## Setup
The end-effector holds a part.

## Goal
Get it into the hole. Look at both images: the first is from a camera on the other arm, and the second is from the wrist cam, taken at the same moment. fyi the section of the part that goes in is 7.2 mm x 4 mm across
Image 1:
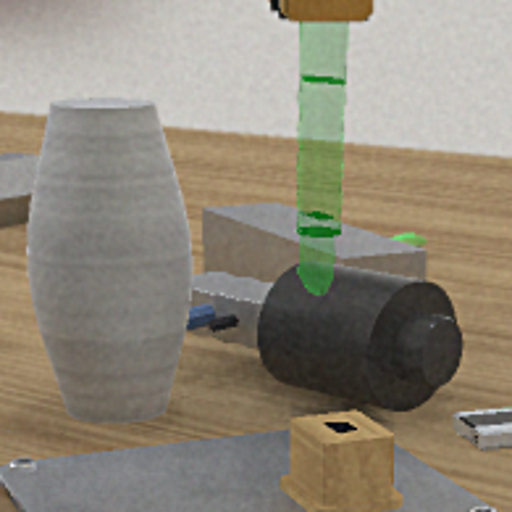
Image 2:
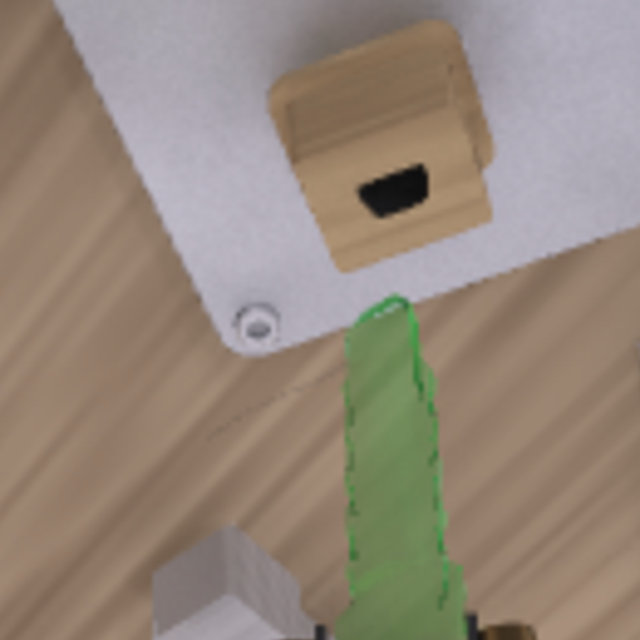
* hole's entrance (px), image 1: (341, 426)
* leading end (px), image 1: (317, 292)
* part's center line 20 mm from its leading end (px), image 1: (319, 185)
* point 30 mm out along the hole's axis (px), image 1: (343, 275)
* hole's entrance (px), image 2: (395, 193)
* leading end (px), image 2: (385, 309)
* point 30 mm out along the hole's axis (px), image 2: (429, 366)
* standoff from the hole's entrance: 27.6 mm
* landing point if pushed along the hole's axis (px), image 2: (357, 151)
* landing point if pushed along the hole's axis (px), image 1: (316, 433)
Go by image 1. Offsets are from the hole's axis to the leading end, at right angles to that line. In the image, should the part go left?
No
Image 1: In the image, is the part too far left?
Yes
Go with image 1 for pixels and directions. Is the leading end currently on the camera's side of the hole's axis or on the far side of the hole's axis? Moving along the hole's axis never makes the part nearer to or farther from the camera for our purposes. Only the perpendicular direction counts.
camera's side
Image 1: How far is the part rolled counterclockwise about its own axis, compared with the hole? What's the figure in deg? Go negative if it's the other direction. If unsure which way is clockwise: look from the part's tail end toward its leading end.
16
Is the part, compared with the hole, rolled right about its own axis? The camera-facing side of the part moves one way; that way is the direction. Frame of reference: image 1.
yes
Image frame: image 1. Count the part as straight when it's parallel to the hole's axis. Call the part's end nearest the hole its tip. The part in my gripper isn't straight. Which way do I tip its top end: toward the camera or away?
Away from the camera.
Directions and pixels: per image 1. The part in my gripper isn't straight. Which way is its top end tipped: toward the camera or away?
Toward the camera.
